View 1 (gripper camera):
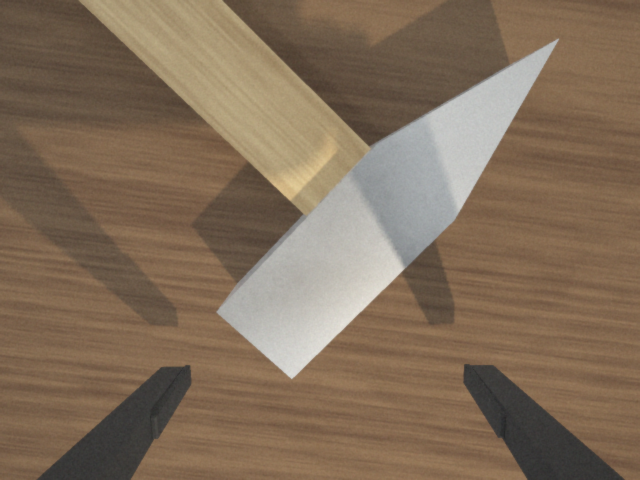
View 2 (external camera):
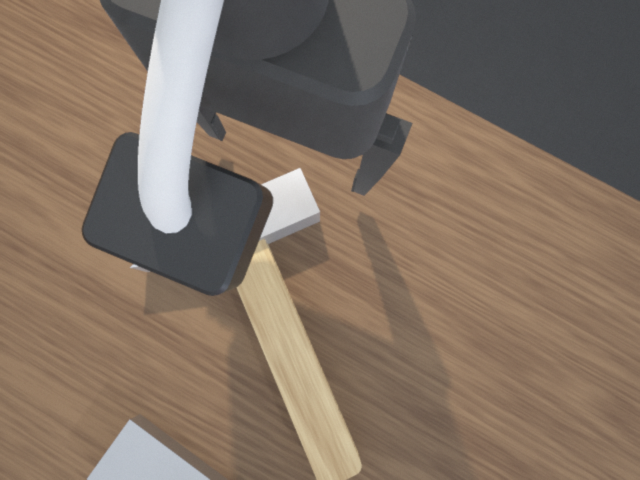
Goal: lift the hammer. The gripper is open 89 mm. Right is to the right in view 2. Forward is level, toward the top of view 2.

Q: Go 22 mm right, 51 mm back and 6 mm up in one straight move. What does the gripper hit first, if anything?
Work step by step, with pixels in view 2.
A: Path of the gripper's tip: [288, 161] to [322, 238]
Height above the table: 19 mm to 25 mm
After 41 mm, a finger hits the hammer at [243, 193].
Answer: The hammer
